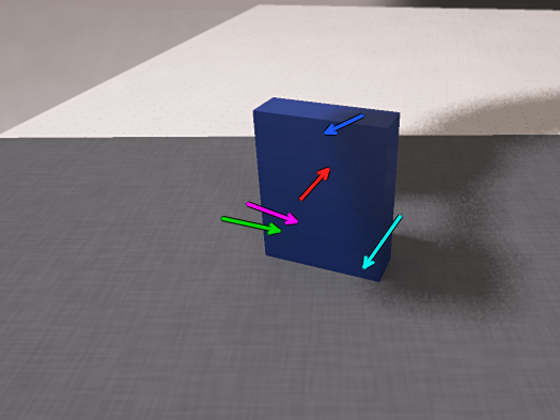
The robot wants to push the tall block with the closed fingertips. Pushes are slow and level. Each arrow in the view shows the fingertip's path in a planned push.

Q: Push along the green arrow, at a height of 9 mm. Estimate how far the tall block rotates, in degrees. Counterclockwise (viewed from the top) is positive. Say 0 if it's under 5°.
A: 0
